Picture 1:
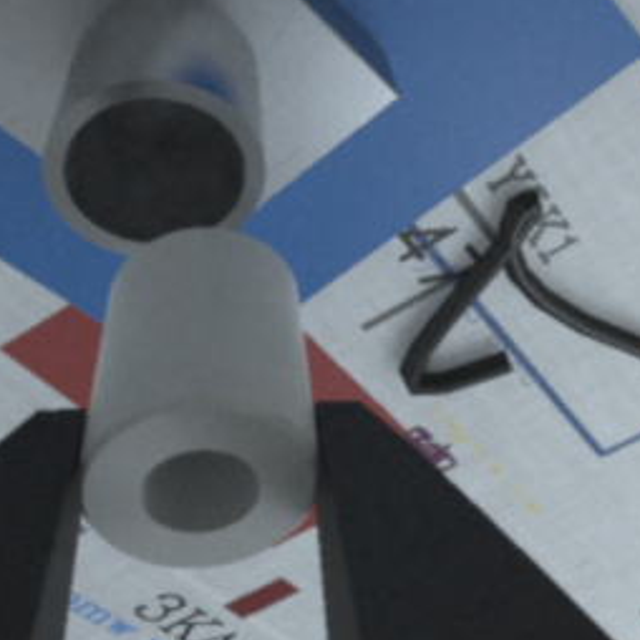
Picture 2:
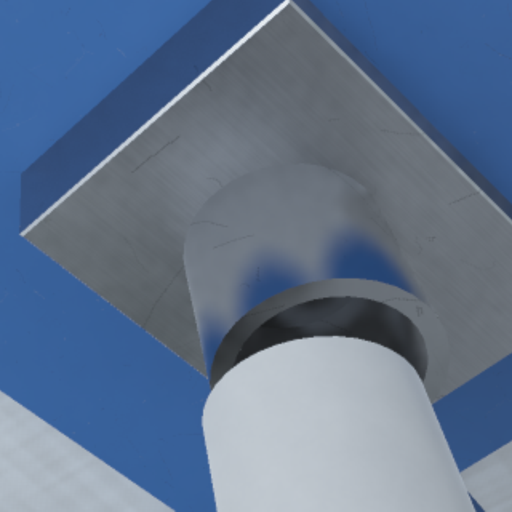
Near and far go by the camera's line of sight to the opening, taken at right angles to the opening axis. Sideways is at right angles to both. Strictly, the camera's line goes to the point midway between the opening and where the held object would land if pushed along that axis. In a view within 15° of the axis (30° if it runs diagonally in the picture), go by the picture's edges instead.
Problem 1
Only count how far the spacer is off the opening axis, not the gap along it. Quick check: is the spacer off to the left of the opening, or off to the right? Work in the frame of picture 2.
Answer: It's off to the left.
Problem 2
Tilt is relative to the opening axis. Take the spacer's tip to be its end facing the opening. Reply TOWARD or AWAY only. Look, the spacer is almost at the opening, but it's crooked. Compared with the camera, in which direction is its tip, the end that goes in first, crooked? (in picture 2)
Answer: TOWARD
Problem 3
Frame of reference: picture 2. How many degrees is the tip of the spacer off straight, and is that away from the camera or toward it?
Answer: 5°, toward the camera
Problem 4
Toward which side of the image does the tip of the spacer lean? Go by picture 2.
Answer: Right
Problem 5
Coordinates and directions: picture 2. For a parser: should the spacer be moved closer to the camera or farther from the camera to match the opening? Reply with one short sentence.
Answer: It should be moved farther from the camera.
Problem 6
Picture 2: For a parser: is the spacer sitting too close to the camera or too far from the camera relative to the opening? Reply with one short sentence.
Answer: It is too close to the camera.
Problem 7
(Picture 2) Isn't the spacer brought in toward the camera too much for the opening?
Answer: Yes
